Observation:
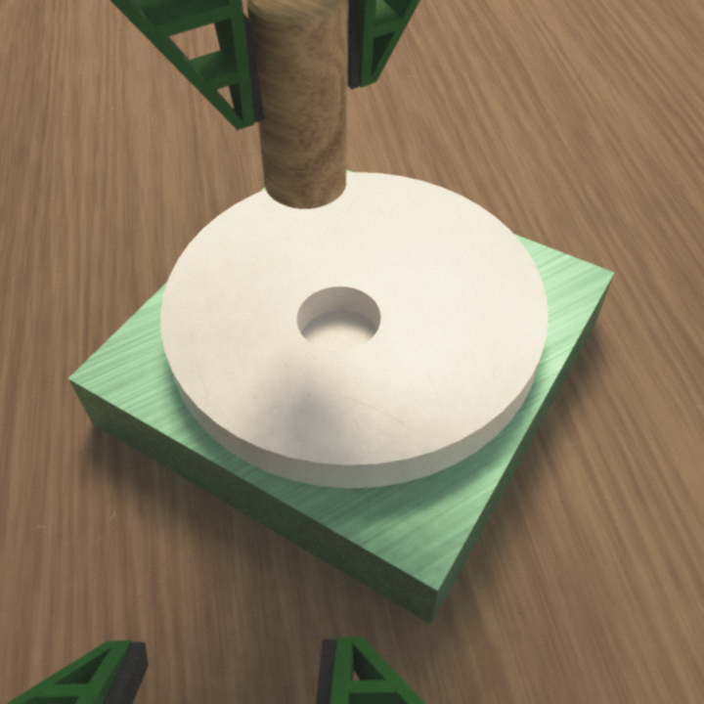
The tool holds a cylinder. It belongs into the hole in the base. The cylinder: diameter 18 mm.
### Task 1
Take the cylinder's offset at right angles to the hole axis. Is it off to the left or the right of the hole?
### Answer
left
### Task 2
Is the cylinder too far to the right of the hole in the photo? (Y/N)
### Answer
N
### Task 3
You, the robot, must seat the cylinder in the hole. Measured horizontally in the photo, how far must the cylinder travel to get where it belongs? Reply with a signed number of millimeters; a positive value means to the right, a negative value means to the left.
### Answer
+5.8 mm
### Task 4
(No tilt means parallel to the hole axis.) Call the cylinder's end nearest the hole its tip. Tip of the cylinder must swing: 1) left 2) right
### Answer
2
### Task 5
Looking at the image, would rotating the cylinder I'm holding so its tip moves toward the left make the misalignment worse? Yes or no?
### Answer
Yes
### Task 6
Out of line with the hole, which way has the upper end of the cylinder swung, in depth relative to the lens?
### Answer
Away from the lens
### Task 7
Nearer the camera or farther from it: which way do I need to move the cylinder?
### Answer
Nearer the camera.
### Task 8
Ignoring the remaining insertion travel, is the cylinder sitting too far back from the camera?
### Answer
Yes.
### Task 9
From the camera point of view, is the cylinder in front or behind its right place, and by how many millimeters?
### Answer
Behind, 2.7 mm
